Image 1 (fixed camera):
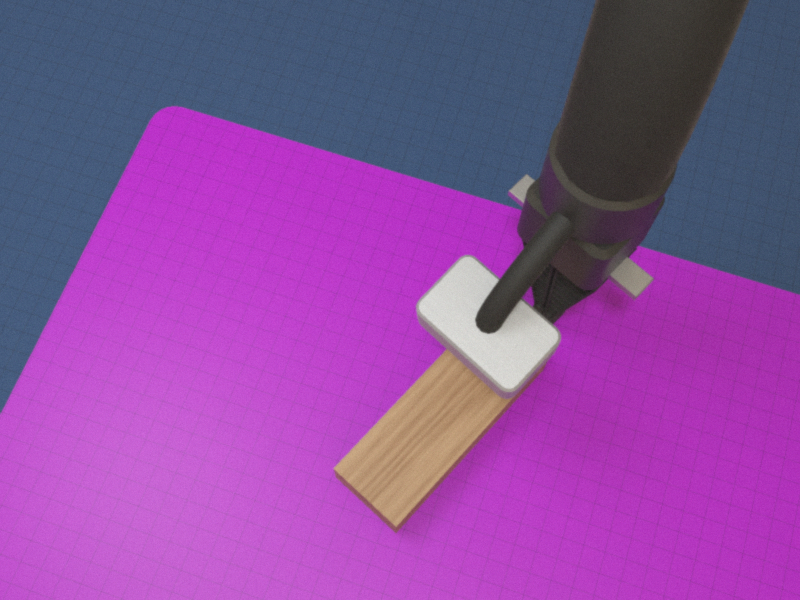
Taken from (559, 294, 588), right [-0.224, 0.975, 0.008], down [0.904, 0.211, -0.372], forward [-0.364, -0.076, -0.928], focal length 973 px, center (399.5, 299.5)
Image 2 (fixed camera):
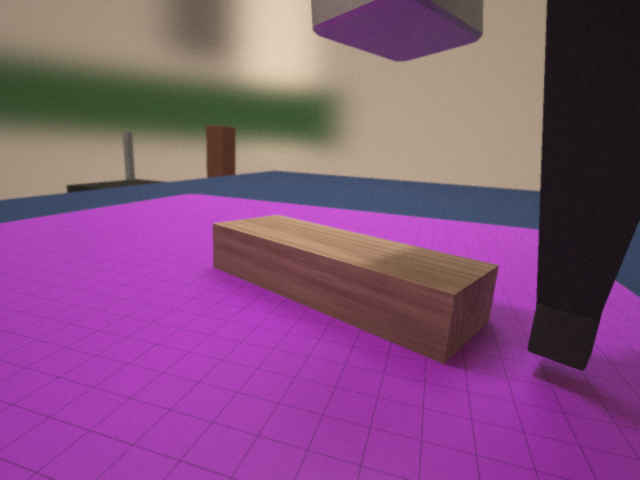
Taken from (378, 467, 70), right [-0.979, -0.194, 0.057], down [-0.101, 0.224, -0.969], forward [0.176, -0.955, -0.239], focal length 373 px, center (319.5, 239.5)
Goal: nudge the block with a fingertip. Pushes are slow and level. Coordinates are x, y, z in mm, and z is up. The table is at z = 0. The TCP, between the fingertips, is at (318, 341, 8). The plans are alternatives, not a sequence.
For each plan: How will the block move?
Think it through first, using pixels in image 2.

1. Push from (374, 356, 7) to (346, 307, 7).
Center of mass: (335, 266)
Path: (388, 353) to (455, 305)
Looking along the push, its line passes 57 mm right of the center of mass.
Pushing on the right turns it counterclockwise.
Answer: It slides, and turns counterclockwise by about 30° (seen from above).

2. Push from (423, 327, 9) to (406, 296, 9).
Center of mass: (335, 266)
Path: (272, 293) to (325, 275)
The line of the push goes through the center of mass.
That leaves almost no lever to turn it.
Answer: It slides along with almost no turn.

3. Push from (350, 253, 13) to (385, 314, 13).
Center of mass: (335, 266)
Path: (436, 256) to (367, 285)
Looking along the push, its line passes 27 mm left of the center of mass.
Pushing on the left turns it clockwise.
Answer: It slides, and turns clockwise by about 30° (seen from above).

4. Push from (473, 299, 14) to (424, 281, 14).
Center of mass: (335, 266)
Path: (195, 254) to (297, 255)
Looking along the push, its line passes 16 mm left of the center of mass.
Pushing on the left turns it clockwise.
Answer: It slides, and turns clockwise by about 20° (seen from above).

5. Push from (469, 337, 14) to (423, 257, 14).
Center of mass: (335, 266)
Path: (158, 279) to (308, 244)
Looking along the push, its line passes 34 mm left of the center of mass.
Pushing on the left turns it clockwise.
Answer: It slides, and turns clockwise by about 35° (seen from above).

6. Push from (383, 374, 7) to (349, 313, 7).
Center of mass: (335, 266)
Path: (354, 381) to (451, 310)
Looking along the push, its line passes 58 mm right of the center of mass.
Pushing on the right turns it counterclockwise.
Answer: It slides, and turns counterclockwise by about 25° (seen from above).

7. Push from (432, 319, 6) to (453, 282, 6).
Center of mass: (335, 266)
Path: (257, 293) to (245, 264)
Looking along the push, its line passes 40 mm left of the center of mass.
Pushing on the left turns it clockwise.
Answer: It slides, and turns clockwise by about 10° (seen from above).

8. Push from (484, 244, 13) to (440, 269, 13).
Center of mass: (335, 266)
Path: (223, 232) to (276, 248)
The line of the push goes through the center of mass.
That leaves almost no lever to turn it.
Answer: It slides along with almost no turn.
